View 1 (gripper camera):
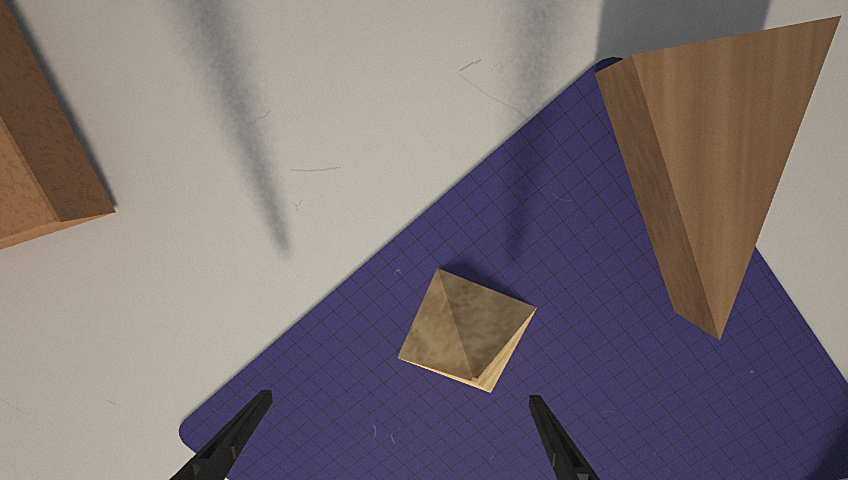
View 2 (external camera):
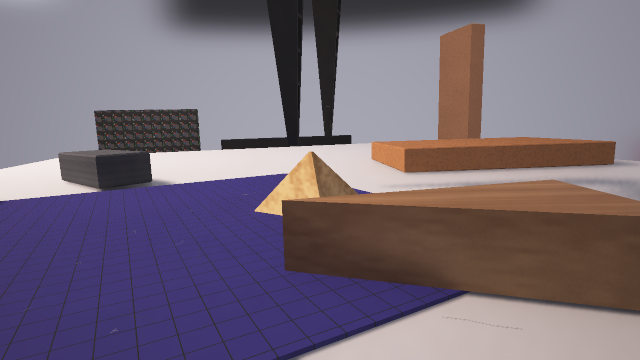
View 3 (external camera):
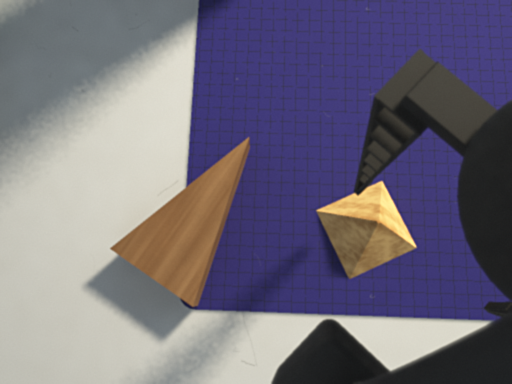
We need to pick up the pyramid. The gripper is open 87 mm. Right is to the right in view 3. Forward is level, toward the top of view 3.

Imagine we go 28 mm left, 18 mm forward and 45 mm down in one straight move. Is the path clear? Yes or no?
No
